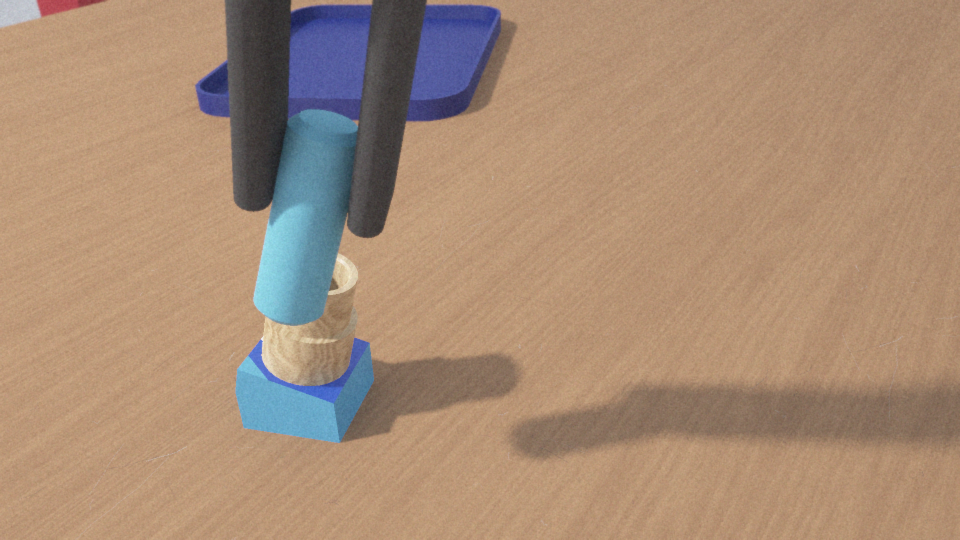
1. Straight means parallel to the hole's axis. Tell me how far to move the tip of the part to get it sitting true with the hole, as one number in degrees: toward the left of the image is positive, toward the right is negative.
-4°
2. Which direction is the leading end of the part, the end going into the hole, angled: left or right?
left
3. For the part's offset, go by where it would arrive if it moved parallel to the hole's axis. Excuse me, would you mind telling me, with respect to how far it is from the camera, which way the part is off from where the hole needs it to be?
Too near the camera
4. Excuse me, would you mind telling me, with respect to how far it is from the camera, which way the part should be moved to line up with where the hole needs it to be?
Farther from the camera
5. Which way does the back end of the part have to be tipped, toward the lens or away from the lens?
Toward the lens
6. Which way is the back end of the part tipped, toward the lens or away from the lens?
Away from the lens
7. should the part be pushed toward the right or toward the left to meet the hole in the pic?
toward the right
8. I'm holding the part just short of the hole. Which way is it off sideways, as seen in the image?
Left.
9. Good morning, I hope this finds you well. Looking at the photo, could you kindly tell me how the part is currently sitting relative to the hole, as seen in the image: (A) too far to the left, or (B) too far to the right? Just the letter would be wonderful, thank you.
A
